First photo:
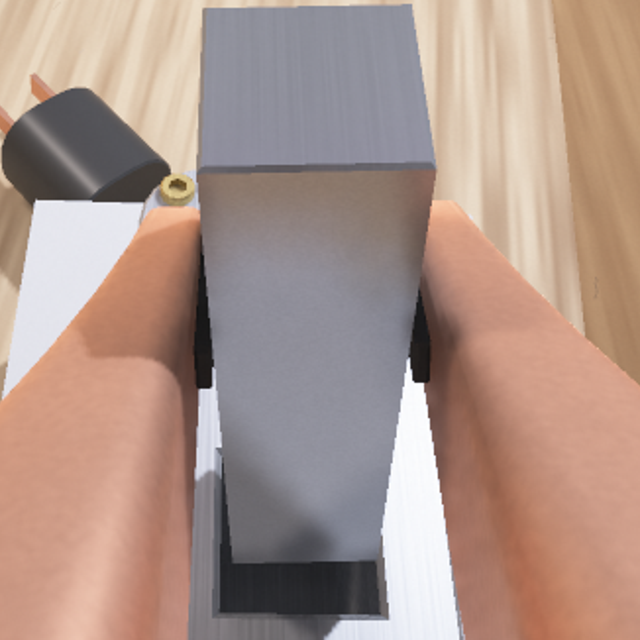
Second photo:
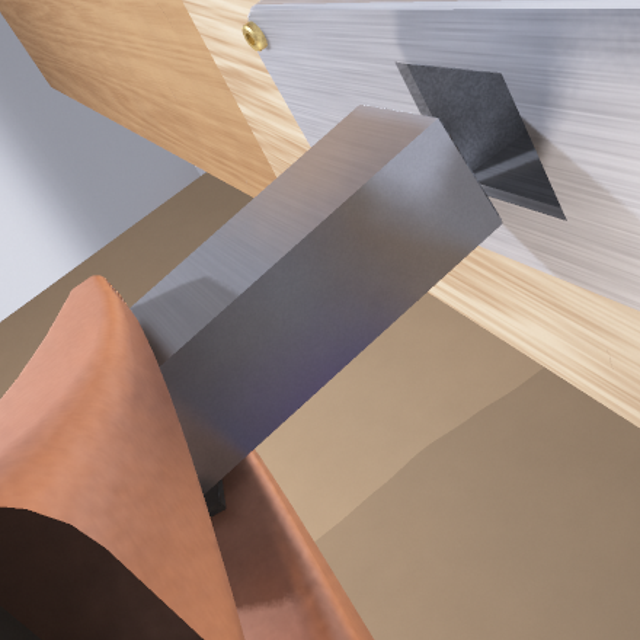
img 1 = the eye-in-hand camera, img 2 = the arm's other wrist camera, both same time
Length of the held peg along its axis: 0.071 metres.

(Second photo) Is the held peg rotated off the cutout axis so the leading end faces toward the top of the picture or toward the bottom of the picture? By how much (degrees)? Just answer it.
Up, 5 degrees
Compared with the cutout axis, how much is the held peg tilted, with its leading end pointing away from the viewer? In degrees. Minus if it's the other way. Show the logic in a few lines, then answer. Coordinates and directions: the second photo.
Leading end at (430, 159)
30 mm back along its center line: (249, 321)
If it were straight, that would be at (235, 304)
The difference has a component of 0.8 px away from the viewer
At about 0.98 px/mm, that's 0.8 / 0.98 = 0.8 mm
Its rear end leans asin(0.8 / 30) = 2° that way, so its leading end points toward the viewer
Answer: -2
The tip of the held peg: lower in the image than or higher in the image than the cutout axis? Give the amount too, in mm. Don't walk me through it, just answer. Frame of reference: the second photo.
Higher, 1.1 mm
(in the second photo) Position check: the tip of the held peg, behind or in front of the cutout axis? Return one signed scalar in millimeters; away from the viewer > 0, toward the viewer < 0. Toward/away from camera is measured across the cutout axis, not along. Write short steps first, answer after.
The second photo: leading end at (430, 159), cutout at (475, 136)
The first photo: leading end at (302, 491), cutout at (298, 529)
Let g be the gap along the axis, d the offset away from the second photo's camera, and s the offset downward in the second photo
s ≈ -1.1 mm
In the second photo it looks 5.7 mm out along the axis: 0.9 g + 0.43 d = 5.7
In the first photo it looks -0.5 mm across the axis (right is positive): -0.7 d - 0.72 s = -0.5
Solving: g = 5.5 mm, d = 1.8 mm
Answer: 1.8
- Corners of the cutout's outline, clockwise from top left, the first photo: (222, 454), (368, 457), (381, 612), (219, 610)
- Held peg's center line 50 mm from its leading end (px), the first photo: (307, 247)
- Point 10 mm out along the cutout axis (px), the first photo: (306, 493)
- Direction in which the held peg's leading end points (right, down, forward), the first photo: [0.01, 0.70, 0.72]
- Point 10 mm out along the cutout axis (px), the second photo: (411, 185)
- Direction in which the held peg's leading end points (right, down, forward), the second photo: [0.75, -0.66, 0.05]
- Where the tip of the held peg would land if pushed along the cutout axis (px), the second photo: (464, 133)
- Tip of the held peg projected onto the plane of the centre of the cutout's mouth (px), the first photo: (298, 511)
